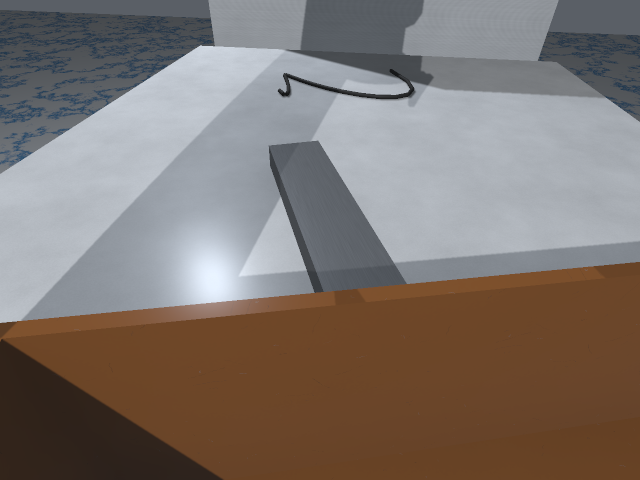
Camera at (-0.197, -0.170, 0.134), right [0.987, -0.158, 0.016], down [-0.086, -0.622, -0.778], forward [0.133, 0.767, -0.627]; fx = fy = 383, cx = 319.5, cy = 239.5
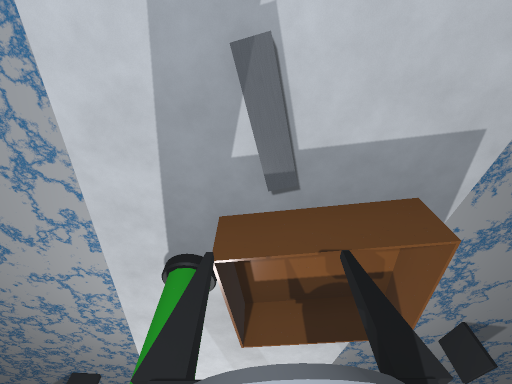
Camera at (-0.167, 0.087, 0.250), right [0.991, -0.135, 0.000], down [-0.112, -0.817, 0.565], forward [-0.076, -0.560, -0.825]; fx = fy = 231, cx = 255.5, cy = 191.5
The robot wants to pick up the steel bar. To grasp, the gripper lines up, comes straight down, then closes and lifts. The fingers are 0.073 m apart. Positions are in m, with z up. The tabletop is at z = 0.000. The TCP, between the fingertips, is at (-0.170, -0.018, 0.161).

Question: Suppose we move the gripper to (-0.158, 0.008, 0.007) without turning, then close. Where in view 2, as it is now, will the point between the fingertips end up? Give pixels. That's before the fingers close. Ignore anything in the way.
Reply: (275, 122)

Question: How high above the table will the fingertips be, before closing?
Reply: 0.007 m

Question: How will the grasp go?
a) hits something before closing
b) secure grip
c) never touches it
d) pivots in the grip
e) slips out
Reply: b
